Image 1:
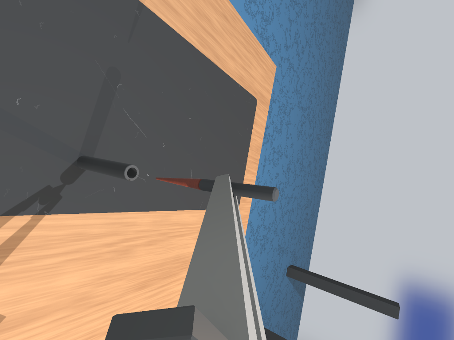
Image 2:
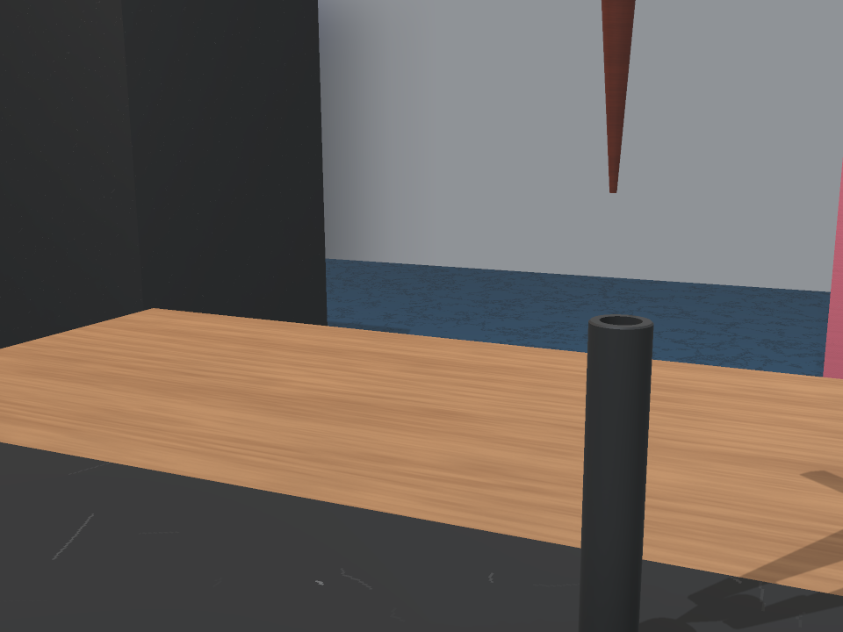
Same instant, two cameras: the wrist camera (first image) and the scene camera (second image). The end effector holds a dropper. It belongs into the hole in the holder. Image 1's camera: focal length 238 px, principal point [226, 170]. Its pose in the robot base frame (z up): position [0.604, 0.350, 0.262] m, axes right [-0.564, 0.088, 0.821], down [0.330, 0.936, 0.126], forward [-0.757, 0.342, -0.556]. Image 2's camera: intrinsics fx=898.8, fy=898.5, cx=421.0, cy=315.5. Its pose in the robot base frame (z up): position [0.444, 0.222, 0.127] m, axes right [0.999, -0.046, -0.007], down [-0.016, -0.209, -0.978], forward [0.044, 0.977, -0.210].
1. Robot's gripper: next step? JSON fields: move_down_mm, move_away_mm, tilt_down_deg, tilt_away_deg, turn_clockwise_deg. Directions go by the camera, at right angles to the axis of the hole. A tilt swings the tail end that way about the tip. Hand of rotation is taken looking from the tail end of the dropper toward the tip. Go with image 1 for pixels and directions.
{"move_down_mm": 0.0, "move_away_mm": -2.9, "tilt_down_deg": 3, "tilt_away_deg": 0, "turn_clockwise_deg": 0}
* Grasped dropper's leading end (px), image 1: [156, 178]
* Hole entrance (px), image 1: [132, 172]
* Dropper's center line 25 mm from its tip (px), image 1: [178, 181]
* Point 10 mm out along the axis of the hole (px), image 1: [139, 174]
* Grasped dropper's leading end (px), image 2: [613, 192]
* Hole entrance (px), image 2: [620, 320]
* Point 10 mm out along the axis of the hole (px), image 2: [622, 276]
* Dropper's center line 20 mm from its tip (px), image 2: [615, 97]
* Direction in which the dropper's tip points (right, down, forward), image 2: [0.03, 0.97, 0.26]
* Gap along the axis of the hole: 28 mm
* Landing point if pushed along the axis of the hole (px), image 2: [608, 319]
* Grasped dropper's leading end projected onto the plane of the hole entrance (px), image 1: [134, 173]
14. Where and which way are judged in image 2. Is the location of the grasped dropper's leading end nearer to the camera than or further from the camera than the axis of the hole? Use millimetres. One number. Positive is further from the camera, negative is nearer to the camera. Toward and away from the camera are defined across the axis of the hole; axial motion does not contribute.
1
